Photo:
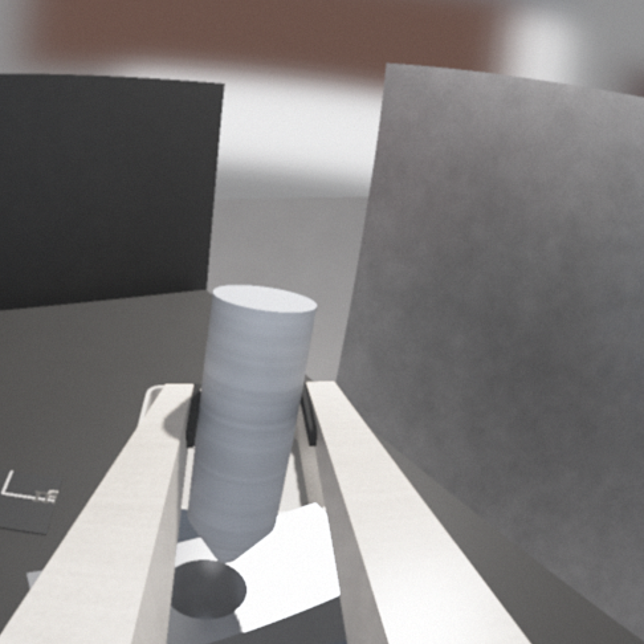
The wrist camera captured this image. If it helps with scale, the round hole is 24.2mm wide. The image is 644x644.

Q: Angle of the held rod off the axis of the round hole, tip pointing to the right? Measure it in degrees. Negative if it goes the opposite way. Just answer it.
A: -4
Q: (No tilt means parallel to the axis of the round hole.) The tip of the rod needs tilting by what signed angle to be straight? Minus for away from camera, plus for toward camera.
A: -5°
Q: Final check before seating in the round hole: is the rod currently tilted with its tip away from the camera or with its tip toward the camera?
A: It is tilted with its tip 5° toward the camera.
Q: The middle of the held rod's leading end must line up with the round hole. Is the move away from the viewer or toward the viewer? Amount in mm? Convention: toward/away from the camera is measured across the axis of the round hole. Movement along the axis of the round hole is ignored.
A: 4 mm toward
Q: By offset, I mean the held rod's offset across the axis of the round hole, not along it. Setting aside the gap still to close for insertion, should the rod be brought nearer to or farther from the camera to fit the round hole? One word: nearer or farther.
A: nearer
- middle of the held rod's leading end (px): x=225, y=555
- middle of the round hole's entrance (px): x=205, y=587
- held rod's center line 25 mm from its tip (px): x=237, y=484
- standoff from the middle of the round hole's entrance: 11 mm
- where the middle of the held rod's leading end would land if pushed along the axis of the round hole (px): x=224, y=579
